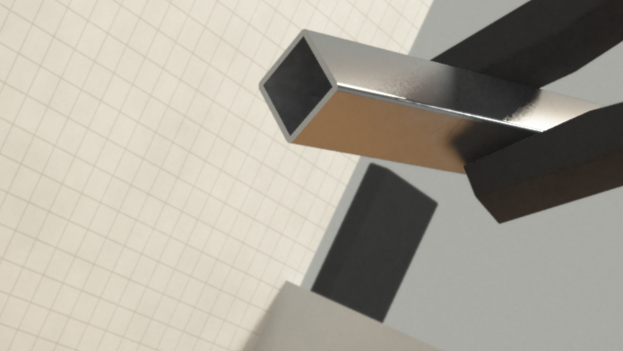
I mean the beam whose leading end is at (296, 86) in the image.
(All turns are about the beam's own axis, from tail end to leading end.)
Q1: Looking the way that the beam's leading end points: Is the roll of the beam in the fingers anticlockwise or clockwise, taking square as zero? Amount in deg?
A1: clockwise, 11.1°
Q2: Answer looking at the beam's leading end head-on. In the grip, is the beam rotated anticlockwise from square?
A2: yes
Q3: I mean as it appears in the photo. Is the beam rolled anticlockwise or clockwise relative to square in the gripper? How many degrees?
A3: anticlockwise, 11.1°
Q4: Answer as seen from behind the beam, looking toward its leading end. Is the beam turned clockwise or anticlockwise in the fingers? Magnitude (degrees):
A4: clockwise, 11.1°
